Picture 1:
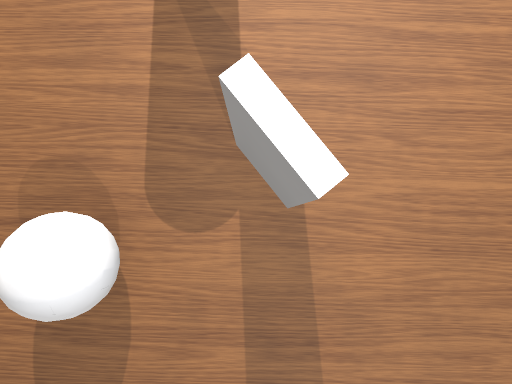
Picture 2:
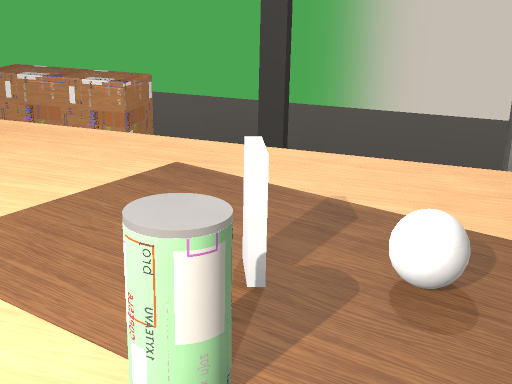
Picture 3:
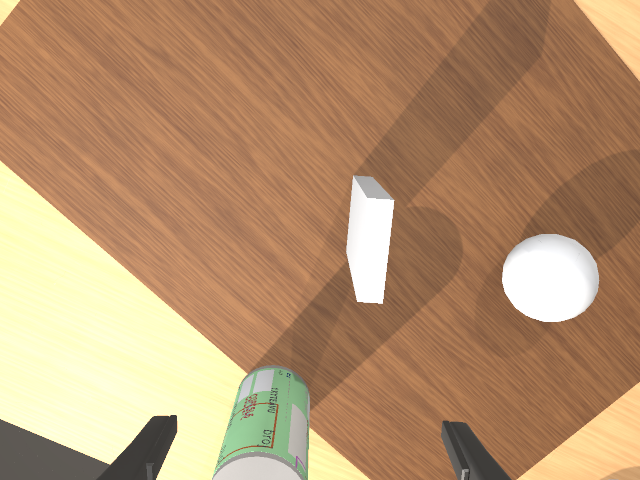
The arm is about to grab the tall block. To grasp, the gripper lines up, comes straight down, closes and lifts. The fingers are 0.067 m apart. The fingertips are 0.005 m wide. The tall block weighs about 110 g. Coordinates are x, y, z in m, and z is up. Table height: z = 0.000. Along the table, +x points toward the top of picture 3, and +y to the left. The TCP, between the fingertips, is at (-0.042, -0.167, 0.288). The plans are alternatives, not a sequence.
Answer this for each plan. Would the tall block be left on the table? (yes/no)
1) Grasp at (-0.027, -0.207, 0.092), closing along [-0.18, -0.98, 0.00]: no
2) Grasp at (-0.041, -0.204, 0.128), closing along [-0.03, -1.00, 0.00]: yes
